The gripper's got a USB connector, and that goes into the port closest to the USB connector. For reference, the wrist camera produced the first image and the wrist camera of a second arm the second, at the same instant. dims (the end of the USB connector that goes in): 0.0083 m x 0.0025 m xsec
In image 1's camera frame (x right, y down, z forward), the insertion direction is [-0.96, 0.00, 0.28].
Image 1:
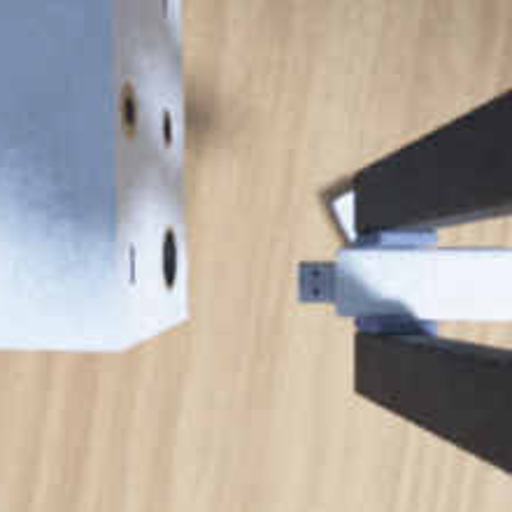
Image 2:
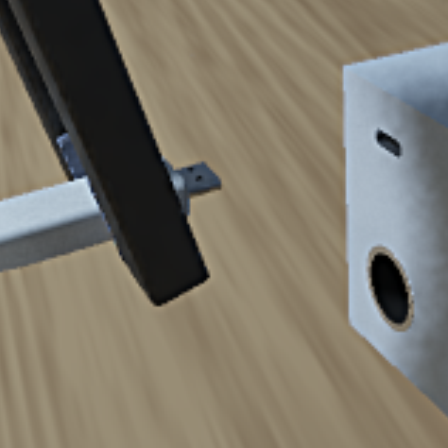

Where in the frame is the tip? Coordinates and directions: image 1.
(298, 282)

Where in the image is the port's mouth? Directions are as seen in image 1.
(132, 264)

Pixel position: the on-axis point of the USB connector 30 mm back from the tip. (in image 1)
(463, 283)

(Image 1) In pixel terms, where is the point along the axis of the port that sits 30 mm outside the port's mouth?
(279, 263)

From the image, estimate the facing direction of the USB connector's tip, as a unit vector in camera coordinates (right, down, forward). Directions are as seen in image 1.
[-0.97, 0.00, 0.24]

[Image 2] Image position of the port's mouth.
(388, 143)

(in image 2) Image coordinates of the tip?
(212, 175)

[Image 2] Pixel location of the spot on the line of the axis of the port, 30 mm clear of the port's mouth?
(240, 180)

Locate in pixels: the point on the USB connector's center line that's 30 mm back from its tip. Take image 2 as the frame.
(48, 222)

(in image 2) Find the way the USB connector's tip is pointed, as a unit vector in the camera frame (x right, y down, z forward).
[0.90, -0.26, 0.34]

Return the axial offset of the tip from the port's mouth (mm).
33.6 mm

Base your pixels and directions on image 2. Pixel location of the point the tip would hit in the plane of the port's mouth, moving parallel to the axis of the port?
(377, 133)

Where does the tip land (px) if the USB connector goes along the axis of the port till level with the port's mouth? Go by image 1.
(132, 282)

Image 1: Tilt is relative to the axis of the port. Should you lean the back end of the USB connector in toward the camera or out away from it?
toward

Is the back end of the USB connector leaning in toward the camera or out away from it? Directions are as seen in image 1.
away

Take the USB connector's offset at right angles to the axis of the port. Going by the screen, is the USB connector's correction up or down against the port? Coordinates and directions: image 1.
The correction is up on the screen.

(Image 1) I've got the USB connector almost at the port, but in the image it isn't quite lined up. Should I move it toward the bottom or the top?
top

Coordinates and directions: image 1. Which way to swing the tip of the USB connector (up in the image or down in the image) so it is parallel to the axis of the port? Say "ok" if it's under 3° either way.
ok
